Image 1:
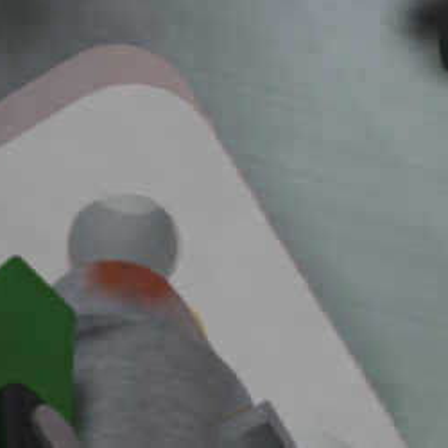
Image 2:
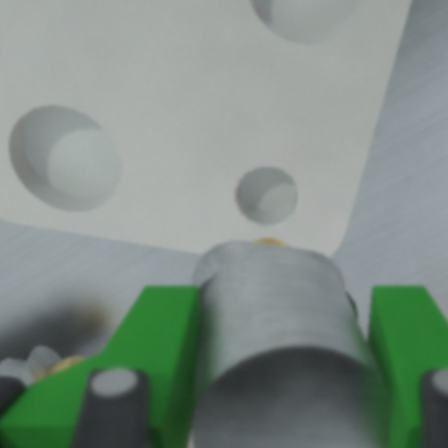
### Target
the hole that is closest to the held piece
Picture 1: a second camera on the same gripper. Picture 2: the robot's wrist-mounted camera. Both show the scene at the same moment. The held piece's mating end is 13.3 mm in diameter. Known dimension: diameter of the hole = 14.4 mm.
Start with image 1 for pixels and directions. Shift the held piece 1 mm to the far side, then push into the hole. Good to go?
Not yet. Tilt the held piece's tail end 10° right, pivoting on its tip. Then make that move, and slide it straight in.
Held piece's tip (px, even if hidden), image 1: (147,344)
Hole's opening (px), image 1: (123,246)
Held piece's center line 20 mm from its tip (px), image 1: (132,440)
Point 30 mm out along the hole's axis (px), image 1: (146,346)
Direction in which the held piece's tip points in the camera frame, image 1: [0.07, -0.18, 0.98]
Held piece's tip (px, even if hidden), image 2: (266,269)
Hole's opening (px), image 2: (267,197)
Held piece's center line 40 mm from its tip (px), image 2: (286,389)
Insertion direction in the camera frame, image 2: [0.00, -0.62, 0.79]
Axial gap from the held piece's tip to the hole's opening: 31 mm
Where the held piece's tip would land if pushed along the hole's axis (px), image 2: (269,199)
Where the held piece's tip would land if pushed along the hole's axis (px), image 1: (123,242)
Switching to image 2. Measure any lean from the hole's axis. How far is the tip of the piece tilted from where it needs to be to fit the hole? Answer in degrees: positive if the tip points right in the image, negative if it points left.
-5°
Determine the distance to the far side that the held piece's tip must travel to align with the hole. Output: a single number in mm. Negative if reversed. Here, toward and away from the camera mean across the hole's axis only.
0
